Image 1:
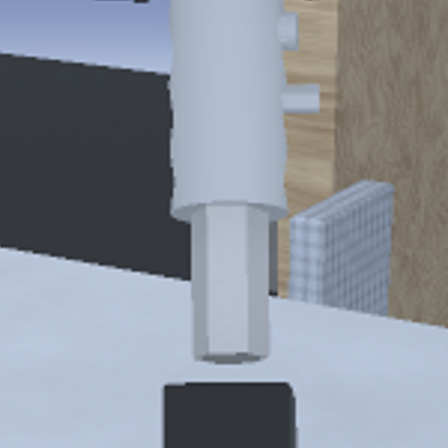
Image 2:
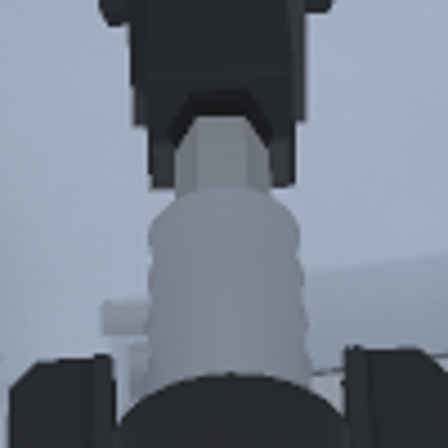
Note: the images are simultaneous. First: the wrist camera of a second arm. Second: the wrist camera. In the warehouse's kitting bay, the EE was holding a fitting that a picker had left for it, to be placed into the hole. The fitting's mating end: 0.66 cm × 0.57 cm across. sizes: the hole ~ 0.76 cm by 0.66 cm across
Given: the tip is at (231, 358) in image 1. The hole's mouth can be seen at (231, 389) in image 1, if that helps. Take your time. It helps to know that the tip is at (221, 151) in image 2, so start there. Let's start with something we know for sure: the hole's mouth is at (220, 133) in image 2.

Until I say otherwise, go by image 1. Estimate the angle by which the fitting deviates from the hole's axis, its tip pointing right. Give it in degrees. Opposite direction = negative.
0
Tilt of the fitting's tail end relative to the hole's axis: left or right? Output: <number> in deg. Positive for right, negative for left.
0
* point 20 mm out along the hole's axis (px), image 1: (228, 153)
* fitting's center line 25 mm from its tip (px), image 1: (227, 62)
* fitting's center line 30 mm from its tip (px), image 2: (229, 389)
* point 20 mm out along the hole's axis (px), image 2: (225, 278)
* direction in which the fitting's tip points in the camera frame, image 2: [-0.02, -0.55, 0.84]
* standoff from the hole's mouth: 3 mm
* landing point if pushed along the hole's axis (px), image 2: (220, 133)
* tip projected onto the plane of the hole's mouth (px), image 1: (231, 389)
